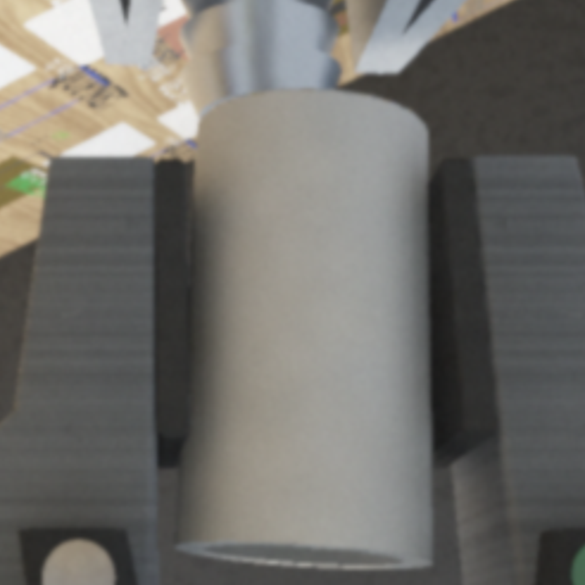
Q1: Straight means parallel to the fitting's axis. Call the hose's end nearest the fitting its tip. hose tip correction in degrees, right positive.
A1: -3.9
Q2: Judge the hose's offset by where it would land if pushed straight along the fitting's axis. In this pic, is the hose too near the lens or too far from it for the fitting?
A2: Too near
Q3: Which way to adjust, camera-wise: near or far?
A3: Far.
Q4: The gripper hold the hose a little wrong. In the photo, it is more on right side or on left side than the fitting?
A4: Right side
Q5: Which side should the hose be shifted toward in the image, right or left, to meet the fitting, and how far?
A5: Left, 3.9 mm
